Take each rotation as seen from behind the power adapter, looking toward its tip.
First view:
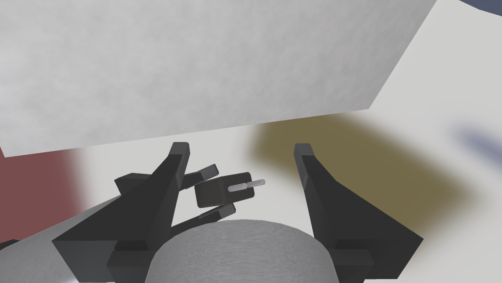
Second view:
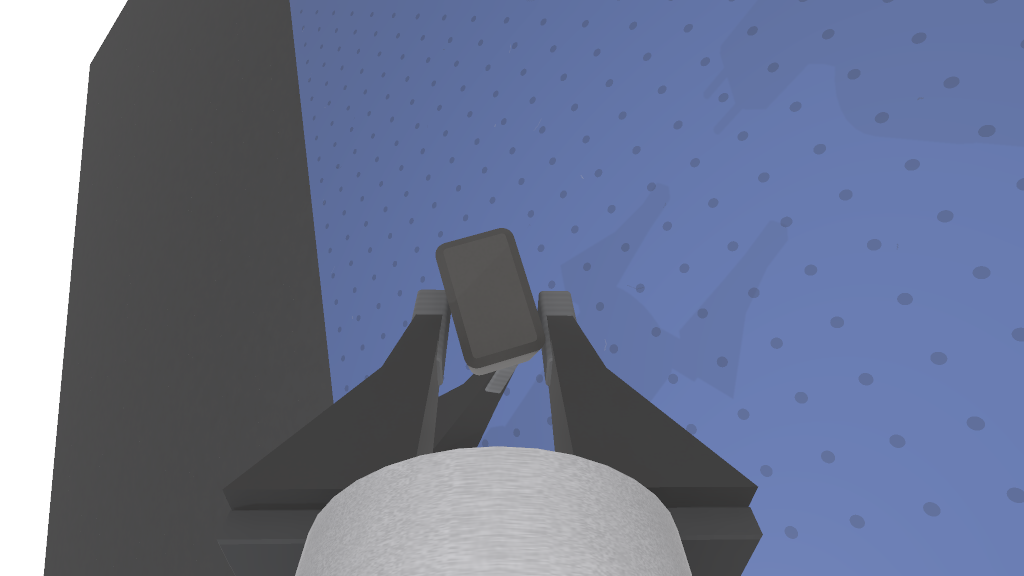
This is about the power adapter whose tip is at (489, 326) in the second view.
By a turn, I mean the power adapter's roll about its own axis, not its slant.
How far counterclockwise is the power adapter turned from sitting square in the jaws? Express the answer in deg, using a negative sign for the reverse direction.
17

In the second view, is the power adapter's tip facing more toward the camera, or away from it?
Away
